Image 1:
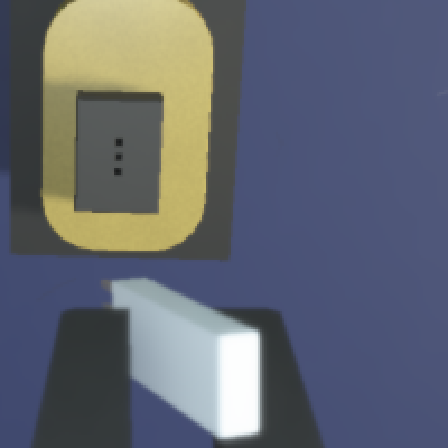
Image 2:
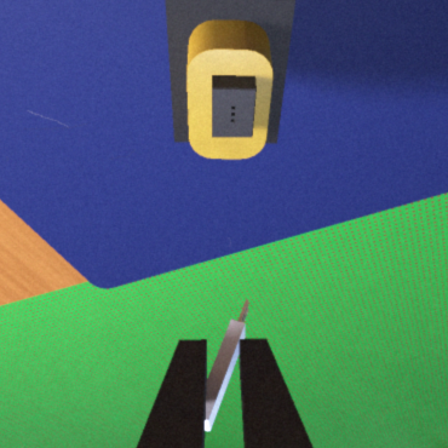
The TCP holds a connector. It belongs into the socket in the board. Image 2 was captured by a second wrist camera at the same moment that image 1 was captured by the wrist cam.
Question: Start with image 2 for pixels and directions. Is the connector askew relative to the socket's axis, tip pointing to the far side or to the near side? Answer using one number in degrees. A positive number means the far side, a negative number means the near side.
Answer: -6
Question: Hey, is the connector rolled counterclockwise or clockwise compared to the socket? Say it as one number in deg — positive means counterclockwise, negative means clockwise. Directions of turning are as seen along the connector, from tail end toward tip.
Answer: 2
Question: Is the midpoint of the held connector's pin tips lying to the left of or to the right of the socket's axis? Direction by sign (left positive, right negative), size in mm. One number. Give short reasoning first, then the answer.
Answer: Tip at (247, 304), socket at (233, 114)
Gap along the axis ≈ 77.3 mm
Pushed straight in, it lands at (238, 116)
Its miss has a component of 5.1 px right
Scale that way ≈ 2.94 px/mm
Offset = 5.1 / 2.94 = 1.7 mm
Answer: -1.7
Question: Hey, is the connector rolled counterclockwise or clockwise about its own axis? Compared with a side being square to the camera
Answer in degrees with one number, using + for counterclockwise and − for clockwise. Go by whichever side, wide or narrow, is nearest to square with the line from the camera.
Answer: 9
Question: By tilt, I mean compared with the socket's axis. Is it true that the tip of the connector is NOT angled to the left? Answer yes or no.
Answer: yes
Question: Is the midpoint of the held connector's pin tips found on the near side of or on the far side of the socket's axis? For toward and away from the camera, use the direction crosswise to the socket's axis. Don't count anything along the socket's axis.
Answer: Far side
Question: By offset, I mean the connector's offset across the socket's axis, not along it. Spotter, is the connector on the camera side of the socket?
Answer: No
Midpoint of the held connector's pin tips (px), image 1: (105, 307)
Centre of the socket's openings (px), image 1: (118, 157)
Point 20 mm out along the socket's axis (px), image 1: (119, 185)
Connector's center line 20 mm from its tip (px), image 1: (182, 352)
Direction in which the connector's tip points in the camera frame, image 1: [-0.36, -0.20, 0.91]
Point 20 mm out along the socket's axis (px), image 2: (234, 152)
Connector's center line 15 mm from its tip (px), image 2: (227, 358)
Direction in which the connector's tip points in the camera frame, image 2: [0.34, -0.81, 0.47]
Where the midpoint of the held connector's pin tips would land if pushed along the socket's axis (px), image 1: (107, 151)
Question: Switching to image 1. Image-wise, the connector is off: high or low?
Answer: High
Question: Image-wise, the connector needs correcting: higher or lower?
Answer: Lower
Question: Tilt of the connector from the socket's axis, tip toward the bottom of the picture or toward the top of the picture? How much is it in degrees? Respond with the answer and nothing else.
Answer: 7 degrees down
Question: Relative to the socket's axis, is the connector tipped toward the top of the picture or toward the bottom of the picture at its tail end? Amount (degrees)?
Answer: 7 degrees up
